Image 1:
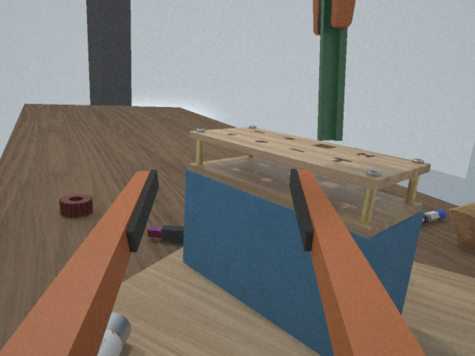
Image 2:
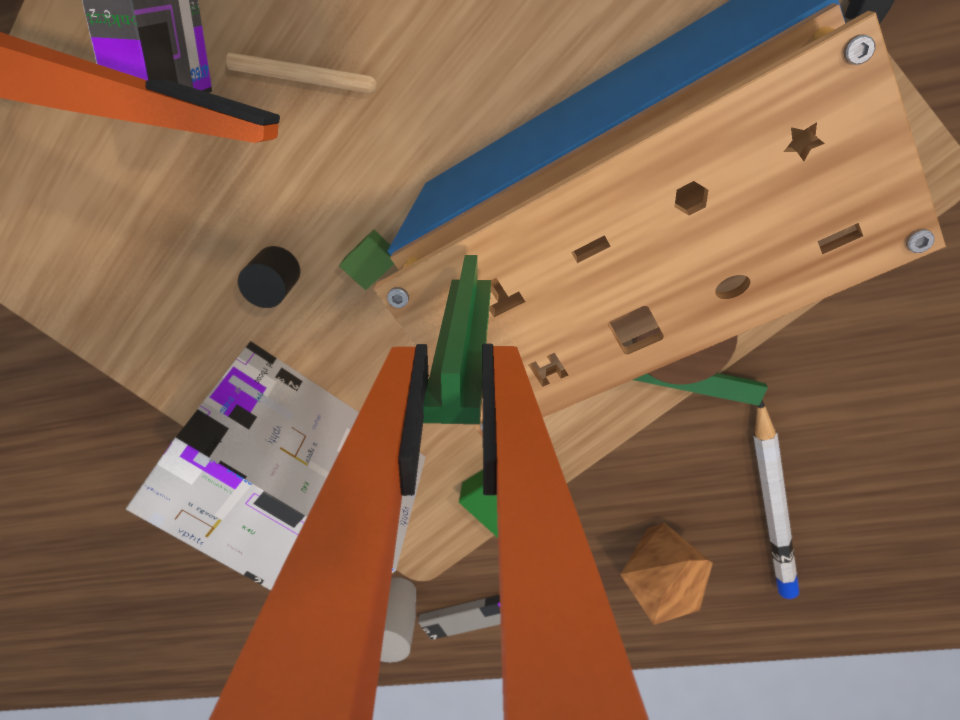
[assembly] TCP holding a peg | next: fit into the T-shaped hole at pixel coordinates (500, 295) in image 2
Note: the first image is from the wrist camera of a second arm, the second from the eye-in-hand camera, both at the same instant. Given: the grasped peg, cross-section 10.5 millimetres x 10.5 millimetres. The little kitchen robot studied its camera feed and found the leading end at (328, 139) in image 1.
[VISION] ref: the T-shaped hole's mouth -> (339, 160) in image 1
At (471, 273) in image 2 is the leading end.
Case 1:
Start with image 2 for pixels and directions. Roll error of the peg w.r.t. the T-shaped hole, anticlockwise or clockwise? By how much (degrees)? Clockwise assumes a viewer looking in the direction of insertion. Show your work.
Across its leading end, its midline runs from (451, 273) to (490, 274)
Matched to the T-shaped hole, that would run from (454, 283) to (488, 264)
So it's rolled about 31° clockwise
=> Clockwise, 31°
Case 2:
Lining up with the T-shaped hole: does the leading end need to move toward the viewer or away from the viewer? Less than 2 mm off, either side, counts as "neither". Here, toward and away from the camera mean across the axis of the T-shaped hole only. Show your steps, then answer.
Image 2: leading end at (471, 273), T-shaped hole at (500, 295)
Image 1: leading end at (328, 139), T-shaped hole at (339, 160)
Let g be the gap along the axis, d the offset away from image 2's camera, and s the offset to the right in image 2
s ≈ -9.2 mm
In image 2 it looks -4.3 mm out along the axis: 0.44 g + 0.9 d + 0.05 s = -4.3
In image 1 it looks 9.7 mm out along the axis: 0.98 g + 0.06 d + 0.19 s = 9.7
Solving: g = 12.3 mm, d = -10.3 mm
=> Away
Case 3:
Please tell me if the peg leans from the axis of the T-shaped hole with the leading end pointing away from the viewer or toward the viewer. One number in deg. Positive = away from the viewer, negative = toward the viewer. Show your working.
If it were straight, the peg would be seen about 25° from end-on
It's seen about 20° from end-on
Its rear end leans 25 - 20 = 5° toward the viewer, so its leading end points away from the viewer
=> 5
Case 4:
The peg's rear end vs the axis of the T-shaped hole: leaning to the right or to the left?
Right
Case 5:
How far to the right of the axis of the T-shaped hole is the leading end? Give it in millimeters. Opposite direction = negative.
-9.2
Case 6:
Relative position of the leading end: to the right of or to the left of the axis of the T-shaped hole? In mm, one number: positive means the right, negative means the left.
-9.2
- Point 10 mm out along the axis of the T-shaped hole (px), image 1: (342, 142)
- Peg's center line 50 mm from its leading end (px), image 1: (331, 36)
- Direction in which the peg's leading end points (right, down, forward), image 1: [0.02, 0.97, 0.24]
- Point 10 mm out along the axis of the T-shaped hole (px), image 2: (497, 310)
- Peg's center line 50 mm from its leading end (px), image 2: (457, 357)
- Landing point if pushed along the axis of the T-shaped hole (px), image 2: (476, 255)
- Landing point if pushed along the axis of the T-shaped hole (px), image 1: (324, 163)
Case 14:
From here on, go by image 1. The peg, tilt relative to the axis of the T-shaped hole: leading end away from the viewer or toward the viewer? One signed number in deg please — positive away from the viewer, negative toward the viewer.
-1
